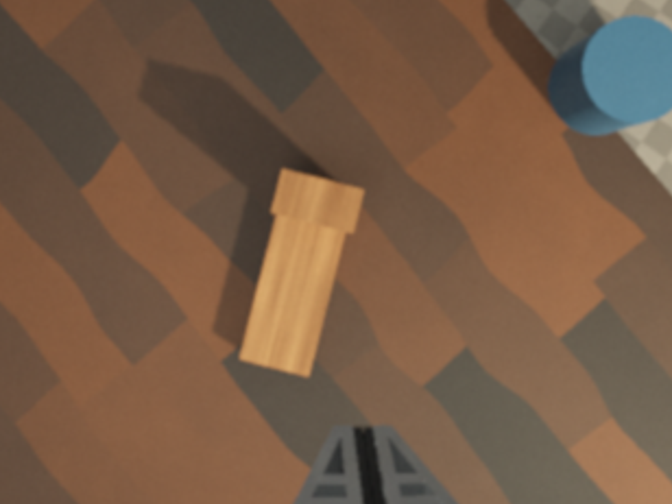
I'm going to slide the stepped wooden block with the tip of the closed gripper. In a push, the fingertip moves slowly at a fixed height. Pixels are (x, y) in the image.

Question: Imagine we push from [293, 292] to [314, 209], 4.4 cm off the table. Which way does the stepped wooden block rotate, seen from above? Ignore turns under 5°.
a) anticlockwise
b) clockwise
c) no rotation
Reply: c
